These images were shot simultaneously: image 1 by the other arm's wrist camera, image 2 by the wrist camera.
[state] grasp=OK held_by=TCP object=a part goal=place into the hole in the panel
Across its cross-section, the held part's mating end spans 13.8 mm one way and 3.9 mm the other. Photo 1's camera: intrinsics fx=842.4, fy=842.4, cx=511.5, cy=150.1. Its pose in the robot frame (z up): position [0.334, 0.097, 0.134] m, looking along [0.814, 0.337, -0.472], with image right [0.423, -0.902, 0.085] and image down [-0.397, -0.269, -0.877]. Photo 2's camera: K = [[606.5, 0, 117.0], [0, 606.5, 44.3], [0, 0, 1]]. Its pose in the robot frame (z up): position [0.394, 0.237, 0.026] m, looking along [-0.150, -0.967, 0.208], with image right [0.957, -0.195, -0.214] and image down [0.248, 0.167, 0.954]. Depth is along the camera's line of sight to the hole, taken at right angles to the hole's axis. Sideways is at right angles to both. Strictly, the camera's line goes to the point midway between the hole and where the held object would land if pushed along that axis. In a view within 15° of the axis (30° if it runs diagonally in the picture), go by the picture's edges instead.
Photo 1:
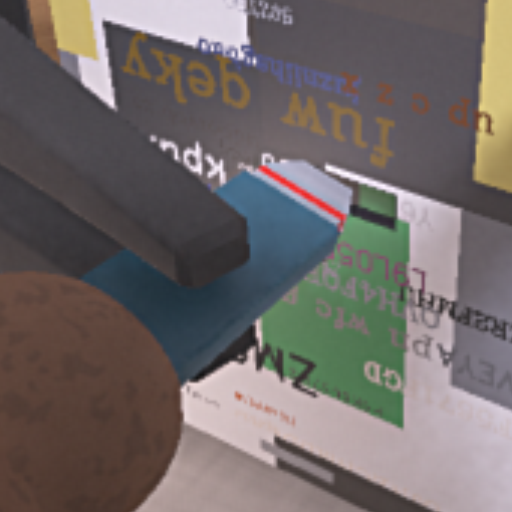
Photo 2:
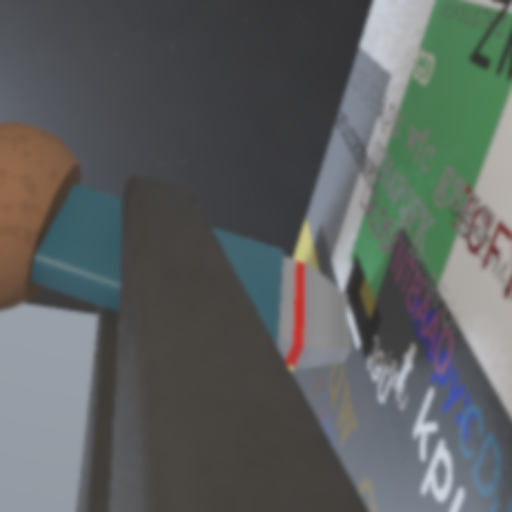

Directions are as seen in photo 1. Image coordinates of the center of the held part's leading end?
(326, 181)
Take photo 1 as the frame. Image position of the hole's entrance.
(349, 196)
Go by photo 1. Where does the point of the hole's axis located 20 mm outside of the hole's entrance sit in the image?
(257, 267)
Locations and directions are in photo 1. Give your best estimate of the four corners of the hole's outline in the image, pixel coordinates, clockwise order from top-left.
(306, 167), (393, 196), (393, 227), (307, 197)
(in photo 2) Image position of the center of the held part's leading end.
(345, 327)
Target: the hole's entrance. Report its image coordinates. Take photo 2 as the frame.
(360, 302)
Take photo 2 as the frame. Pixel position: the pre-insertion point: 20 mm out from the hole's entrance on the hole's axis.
(212, 257)
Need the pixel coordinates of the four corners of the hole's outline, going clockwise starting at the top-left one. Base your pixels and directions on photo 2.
(356, 256), (379, 319), (366, 356), (345, 288)
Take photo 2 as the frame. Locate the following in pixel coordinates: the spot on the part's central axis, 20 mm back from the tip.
(195, 276)
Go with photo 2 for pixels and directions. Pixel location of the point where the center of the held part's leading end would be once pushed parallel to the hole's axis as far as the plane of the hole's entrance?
(359, 331)
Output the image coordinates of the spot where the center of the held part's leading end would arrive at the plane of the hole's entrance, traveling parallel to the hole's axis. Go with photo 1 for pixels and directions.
(333, 176)
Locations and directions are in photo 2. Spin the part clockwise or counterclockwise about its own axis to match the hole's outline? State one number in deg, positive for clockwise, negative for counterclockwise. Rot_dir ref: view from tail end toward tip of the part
-16
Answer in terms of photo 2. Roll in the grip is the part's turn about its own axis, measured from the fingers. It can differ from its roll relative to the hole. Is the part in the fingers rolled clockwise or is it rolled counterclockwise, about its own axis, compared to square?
clockwise
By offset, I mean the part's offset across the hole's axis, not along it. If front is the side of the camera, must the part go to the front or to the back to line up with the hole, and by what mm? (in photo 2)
To the back, 1 mm.
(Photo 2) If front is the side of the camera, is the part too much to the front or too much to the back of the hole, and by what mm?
Too much to the front, 1 mm.
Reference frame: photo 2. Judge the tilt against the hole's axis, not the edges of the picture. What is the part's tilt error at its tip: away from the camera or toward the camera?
The tip is off by 2° toward the camera.
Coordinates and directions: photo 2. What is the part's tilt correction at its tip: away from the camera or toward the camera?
The tip needs 2° away from the camera.
